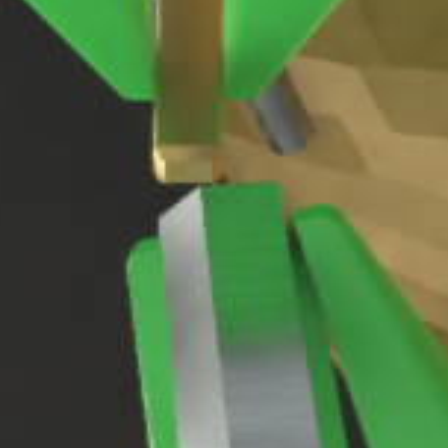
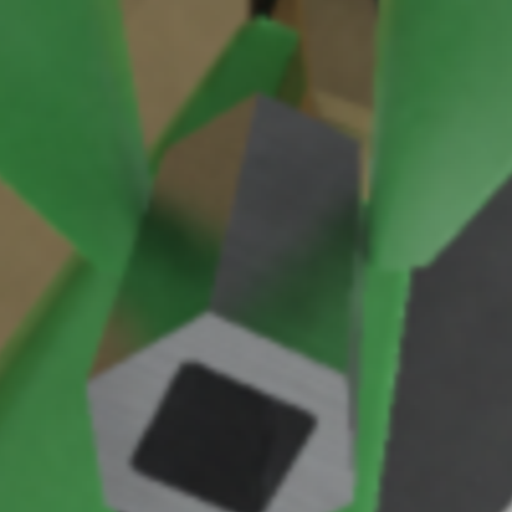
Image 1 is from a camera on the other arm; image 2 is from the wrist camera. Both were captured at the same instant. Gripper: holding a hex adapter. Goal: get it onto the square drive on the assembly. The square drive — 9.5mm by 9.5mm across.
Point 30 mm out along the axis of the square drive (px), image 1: (185, 387)
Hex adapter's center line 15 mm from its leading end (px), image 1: (246, 320)
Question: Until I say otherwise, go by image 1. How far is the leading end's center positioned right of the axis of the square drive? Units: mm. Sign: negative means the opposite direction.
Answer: 5.9
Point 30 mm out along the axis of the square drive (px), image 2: (359, 329)
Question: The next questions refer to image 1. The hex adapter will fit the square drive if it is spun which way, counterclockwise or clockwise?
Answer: counterclockwise
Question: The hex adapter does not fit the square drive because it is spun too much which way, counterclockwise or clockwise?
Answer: clockwise
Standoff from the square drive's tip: 7.4 mm
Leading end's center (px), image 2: (267, 197)
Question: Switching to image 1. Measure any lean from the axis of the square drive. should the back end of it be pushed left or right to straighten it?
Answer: left
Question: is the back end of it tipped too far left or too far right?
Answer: right
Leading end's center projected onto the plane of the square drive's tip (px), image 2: (266, 160)
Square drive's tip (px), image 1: (188, 172)
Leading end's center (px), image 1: (232, 212)
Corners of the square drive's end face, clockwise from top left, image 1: (158, 158), (216, 158), (216, 185), (161, 185)
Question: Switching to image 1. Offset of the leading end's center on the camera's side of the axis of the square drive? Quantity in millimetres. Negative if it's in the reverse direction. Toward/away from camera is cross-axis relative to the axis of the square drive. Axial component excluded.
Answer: 2.7
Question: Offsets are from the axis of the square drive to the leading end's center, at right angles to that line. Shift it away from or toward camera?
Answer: Away
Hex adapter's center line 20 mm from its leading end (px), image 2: (247, 304)
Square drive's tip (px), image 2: (337, 156)
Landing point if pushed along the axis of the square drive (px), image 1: (231, 162)
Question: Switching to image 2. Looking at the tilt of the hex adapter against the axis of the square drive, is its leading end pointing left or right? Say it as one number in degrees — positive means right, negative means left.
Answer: 5
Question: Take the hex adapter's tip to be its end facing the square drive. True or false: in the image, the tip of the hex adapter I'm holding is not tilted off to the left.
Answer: True
